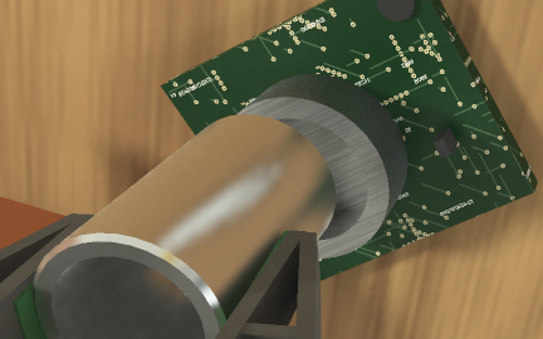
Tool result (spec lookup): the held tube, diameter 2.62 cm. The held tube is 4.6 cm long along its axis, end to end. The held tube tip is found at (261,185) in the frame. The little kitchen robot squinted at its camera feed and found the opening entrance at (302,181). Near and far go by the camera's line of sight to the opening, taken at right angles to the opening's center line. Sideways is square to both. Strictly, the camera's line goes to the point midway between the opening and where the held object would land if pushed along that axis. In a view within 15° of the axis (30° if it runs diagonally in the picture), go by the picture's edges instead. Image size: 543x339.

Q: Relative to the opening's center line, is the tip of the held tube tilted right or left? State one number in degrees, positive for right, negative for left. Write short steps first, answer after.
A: Tip at (261,185)
30 mm back along its center line: (182,267)
If it were straight, that would be at (182,267)
The difference has a component of 0.0 px right
At about 7.22 px/mm, that's 0.0 / 7.22 = 0.0 mm
Its back end leans asin(0.0 / 30) = 0° that way
So: 0

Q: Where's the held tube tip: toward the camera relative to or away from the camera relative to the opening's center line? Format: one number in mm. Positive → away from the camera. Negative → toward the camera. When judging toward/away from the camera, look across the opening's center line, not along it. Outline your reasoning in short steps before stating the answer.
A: Tip at (261,185), opening at (302,181)
Gap along the axis ≈ 21.4 mm
Pushed straight in, it lands at (304,141)
Its miss has a component of 31.8 px toward the camera
Scale that way ≈ 4.38 px/mm
Offset = 31.8 / 4.38 = 7.3 mm
So: -7.3
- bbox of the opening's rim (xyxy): [236, 118, 367, 240]
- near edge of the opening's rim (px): (342,138)
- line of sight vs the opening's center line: 32°
